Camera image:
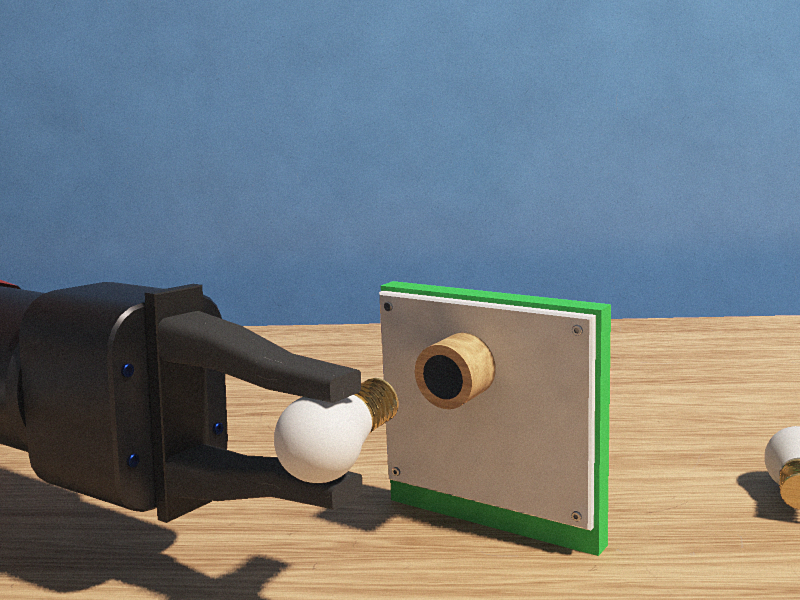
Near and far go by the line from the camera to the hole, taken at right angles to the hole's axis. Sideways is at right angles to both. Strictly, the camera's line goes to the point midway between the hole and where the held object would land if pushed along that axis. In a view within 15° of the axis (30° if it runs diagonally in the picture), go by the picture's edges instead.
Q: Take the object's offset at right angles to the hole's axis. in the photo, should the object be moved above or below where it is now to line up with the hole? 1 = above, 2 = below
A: 2
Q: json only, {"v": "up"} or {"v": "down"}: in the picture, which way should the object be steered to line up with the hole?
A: {"v": "down"}
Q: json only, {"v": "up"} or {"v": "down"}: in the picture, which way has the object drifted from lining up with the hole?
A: {"v": "up"}
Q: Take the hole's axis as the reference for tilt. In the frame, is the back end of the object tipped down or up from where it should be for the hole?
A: down
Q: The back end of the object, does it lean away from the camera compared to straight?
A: Yes
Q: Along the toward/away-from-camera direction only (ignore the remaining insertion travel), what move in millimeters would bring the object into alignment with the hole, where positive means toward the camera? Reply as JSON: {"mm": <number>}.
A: {"mm": 2.1}
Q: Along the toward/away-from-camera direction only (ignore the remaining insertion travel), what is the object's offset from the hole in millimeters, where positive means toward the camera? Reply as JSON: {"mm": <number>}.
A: {"mm": -2.1}
